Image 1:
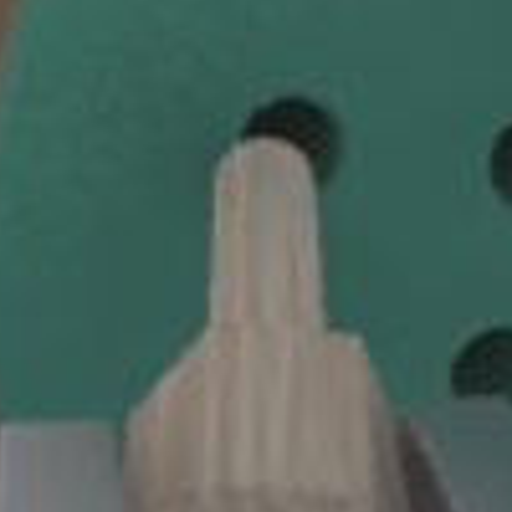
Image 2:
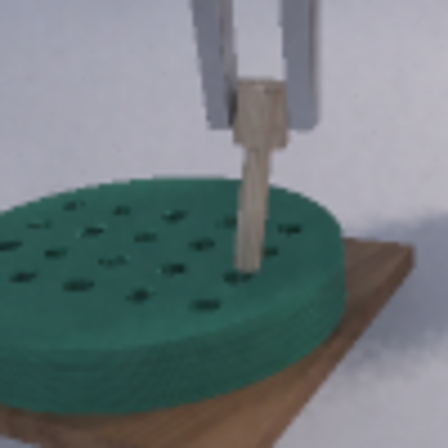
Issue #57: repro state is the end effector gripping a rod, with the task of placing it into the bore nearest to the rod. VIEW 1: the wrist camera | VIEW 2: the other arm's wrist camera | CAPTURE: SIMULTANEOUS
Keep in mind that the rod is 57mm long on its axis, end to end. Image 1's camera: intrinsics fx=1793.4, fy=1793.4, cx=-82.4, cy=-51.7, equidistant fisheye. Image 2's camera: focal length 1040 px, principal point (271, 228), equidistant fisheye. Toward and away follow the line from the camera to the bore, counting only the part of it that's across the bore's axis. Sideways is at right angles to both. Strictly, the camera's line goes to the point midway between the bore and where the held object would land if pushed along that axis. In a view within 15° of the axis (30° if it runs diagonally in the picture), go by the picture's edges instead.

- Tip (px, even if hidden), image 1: (263, 180)
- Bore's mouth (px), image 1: (290, 149)
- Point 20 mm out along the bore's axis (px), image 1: (338, 229)
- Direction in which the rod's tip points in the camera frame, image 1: [0.17, -0.29, 0.94]
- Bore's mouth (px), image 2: (236, 276)
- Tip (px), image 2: (246, 268)
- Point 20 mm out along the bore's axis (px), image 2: (230, 214)
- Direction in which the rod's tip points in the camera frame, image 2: [-0.10, 0.94, 0.33]
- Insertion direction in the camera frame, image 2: [0.07, 0.93, 0.37]
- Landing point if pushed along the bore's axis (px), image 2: (247, 274)
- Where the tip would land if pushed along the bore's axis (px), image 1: (260, 172)
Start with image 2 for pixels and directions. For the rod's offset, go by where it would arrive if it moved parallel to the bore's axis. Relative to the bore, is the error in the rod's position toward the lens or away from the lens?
Away from the lens
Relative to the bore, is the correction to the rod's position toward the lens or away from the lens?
Toward the lens
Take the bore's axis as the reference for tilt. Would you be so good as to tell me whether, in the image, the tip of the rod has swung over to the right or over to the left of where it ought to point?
It has swung 10° over to the left.
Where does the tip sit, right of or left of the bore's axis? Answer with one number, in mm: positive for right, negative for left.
3.2
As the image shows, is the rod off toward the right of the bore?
Yes
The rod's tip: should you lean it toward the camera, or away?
away
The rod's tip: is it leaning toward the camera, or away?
toward
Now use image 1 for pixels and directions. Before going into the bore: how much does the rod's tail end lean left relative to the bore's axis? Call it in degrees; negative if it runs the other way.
10
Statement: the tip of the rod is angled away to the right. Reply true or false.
true
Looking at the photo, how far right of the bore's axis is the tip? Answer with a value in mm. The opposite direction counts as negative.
-3.2
